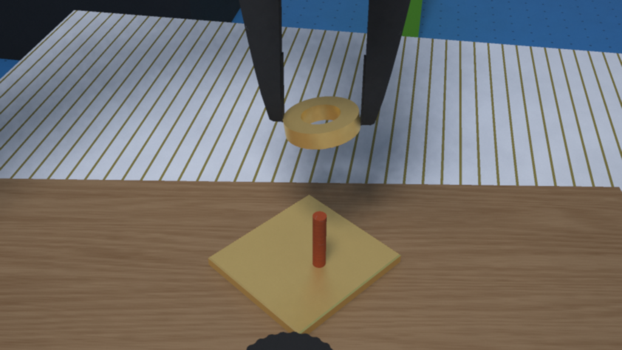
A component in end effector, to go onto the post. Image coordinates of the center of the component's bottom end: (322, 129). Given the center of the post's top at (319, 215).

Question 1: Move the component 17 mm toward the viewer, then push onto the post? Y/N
No. Swing the component's back end 8° to the right and 5° toward the viewer, pivoting on its lower end. Then make that move, and push it straight on.
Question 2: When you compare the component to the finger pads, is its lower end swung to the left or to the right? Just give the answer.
Right
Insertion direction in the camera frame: [0.00, 0.78, 0.62]
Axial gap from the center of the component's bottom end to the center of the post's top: 39 mm
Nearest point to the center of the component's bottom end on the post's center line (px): (320, 150)
